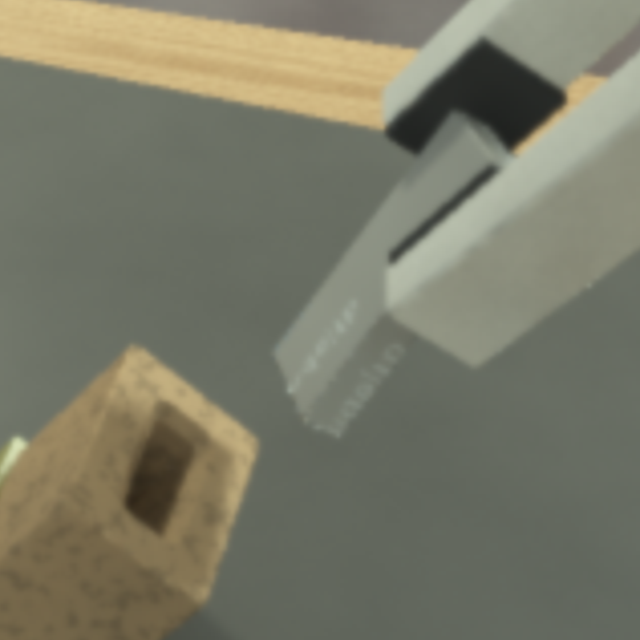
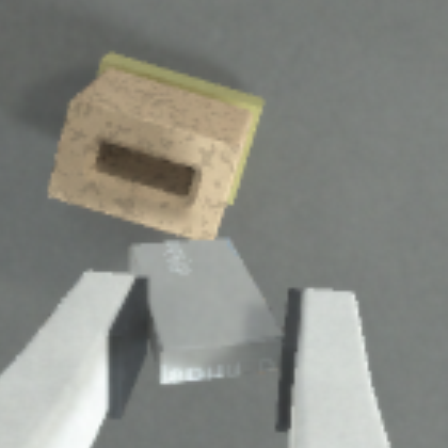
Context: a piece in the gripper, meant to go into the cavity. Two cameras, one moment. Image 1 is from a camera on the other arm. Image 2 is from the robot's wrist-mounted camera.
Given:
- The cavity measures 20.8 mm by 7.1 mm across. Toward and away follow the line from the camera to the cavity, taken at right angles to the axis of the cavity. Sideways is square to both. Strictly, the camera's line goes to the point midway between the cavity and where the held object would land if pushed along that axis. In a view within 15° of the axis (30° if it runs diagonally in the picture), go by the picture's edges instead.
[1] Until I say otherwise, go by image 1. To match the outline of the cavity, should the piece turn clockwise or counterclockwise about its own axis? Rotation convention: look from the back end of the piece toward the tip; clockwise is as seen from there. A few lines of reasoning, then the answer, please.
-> Across its tip, its midline runs from x=287, y=387 to x=318, y=403
Matched to the cavity, that would run from x=287, y=385 to x=319, y=405
So it's rolled about 13° counterclockwise
Final answer: clockwise
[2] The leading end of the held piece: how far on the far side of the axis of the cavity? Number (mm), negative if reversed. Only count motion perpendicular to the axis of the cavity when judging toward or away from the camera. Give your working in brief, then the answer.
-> Image 1: tip at x=303, y=395, cavity at x=168, y=470
Image 2: tip at x=180, y=254, cavity at x=142, y=172
Let g be the gap along the axis, d the offset away from image 1's camera, and s the offset downward in image 1
s ≈ 4.2 mm
In image 1 it looks 19.8 mm out along the axis: 0.81 g + 0.59 d = 19.8
In image 2 it looks 14.9 mm across the axis (right is positive): 1.0 d - 0.03 s = 14.9
Solving: g = 13.5 mm, d = 15.0 mm
Final answer: 15.0
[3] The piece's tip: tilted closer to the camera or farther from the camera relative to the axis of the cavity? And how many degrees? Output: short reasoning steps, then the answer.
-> If it were straight, the piece would be seen about 58° from end-on
It's seen about 74° from end-on
Its back end leans 74 - 58 = 16° farther from the camera, so its tip points closer to the camera
Final answer: 16° closer
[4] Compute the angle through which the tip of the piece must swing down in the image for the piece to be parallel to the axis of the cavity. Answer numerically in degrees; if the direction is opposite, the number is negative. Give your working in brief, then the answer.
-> Tip at x=303, y=395
30 mm back along its center line: x=443, y=212
If it were straight, that would be at x=461, y=259
The difference has a component of 48.8 px up in the image
At about 8.0 px/mm, that's 48.8 / 8.0 = 6.1 mm
Its back end leans asin(6.1 / 30) = 12° that way, so its tip points down in the image
Final answer: -12
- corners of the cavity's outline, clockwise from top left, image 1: x=165, y=408, x=205, y=439, x=171, y=534, x=128, y=501
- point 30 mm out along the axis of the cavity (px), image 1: x=318, y=339
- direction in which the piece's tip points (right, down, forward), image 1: [-0.50, 0.75, 0.43]
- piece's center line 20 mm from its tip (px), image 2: x=199, y=300
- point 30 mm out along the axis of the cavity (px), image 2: x=104, y=231
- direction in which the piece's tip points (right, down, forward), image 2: [-0.32, -0.21, 0.93]
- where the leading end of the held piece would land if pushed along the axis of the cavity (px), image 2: x=191, y=226
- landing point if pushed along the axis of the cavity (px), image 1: x=238, y=450
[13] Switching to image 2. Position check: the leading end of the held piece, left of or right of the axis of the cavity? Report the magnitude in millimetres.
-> 14.4 mm right
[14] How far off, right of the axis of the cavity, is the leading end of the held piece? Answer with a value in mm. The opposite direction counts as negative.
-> 14.4
